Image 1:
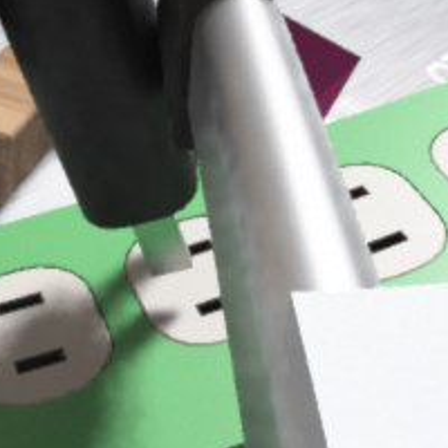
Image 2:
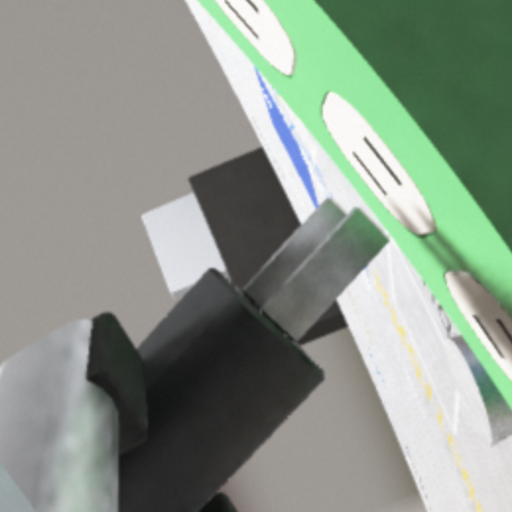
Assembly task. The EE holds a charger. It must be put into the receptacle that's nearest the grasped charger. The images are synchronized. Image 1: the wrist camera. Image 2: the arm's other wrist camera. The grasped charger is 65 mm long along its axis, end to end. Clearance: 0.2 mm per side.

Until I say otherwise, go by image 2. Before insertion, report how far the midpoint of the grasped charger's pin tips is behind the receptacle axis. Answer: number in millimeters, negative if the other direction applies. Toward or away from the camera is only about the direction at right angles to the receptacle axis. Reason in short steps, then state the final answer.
Image 2: tip at (359, 215), receptacle at (375, 167)
Image 1: tip at (169, 241), receptacle at (205, 276)
Let g be the gap along the axis, d the offset away from image 2's camera, and s the offset downward in image 2
s ≈ 3.8 mm
In image 2 it looks 5.9 mm out along the axis: 0.98 g + 0.19 d = 5.9
In image 1 it looks 5.9 mm out along the axis: 0.7 g + 0.68 d - 0.22 s = 5.9
Solving: g = 5.1 mm, d = 4.6 mm
Answer: +4.6
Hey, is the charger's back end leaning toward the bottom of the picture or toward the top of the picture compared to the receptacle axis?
down
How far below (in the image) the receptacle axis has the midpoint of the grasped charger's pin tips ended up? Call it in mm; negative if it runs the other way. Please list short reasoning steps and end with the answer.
Tip at (359, 215), receptacle at (375, 167)
Gap along the axis ≈ 5.2 mm
Pushed straight in, it lands at (388, 194)
Its miss has a component of 28.3 px toward the bottom of the picture
Scale that way ≈ 7.48 px/mm
Offset = 28.3 / 7.48 = 3.8 mm
Answer: +3.8
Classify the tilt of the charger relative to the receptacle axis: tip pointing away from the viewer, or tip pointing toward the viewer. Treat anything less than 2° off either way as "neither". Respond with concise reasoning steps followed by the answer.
If it were straight, the charger would be seen about 82° from end-on
It's seen about 82° from end-on
Its back end leans 82 - 82 = 0°
Answer: neither
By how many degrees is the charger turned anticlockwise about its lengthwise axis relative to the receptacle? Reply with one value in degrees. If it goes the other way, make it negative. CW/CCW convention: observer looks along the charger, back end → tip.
-16
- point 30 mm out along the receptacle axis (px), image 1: (191, 122)
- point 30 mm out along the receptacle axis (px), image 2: (197, 303)
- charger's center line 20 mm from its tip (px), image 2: (261, 321)
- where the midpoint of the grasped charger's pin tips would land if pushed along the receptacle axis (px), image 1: (171, 264)
